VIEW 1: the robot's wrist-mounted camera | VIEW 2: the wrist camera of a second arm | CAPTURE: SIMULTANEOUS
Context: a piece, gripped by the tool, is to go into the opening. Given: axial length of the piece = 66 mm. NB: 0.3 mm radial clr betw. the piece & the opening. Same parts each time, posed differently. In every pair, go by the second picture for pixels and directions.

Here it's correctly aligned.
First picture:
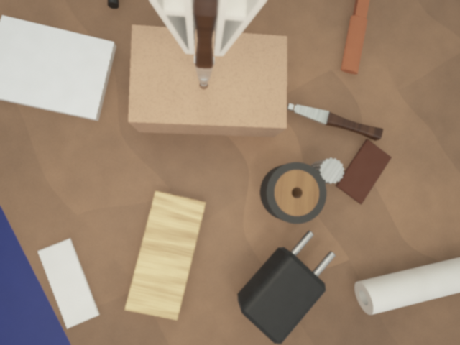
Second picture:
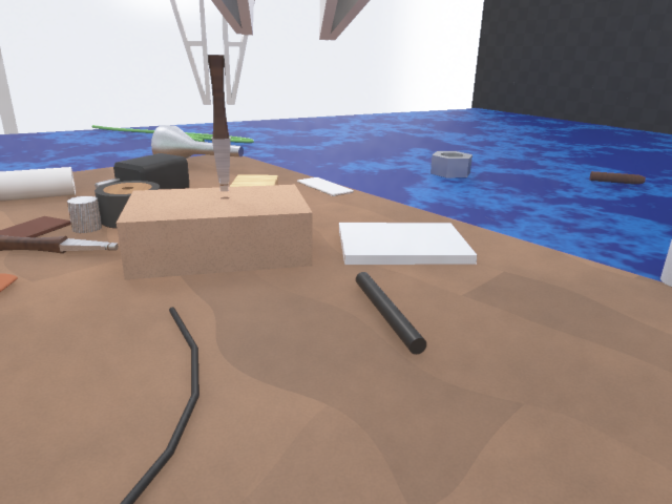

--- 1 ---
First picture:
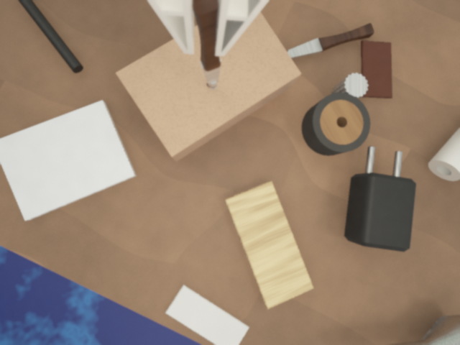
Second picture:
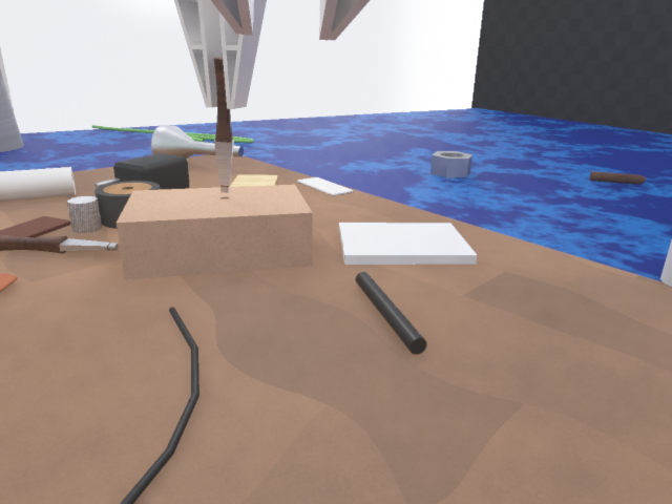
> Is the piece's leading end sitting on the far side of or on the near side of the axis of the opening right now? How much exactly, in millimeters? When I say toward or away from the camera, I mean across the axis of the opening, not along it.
far side, 3 mm

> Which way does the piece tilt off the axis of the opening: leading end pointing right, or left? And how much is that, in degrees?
left, 3°
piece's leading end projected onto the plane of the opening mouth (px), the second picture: [224, 196]
